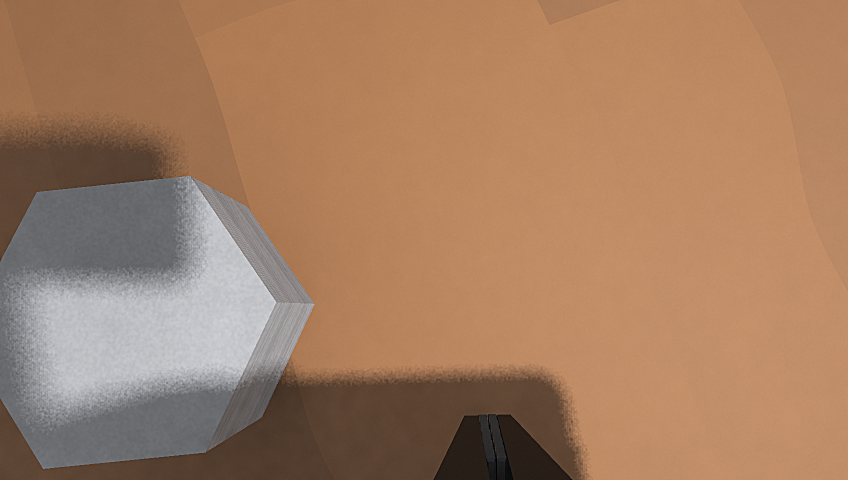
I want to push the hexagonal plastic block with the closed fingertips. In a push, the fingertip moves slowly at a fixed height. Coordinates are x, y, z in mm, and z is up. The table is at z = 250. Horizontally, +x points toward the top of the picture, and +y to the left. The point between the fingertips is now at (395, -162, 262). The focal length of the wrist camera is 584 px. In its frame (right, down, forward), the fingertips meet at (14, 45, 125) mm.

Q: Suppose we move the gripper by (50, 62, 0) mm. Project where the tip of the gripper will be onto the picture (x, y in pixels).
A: (212, 218)

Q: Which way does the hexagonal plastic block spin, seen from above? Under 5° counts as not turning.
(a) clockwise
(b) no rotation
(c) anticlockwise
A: c
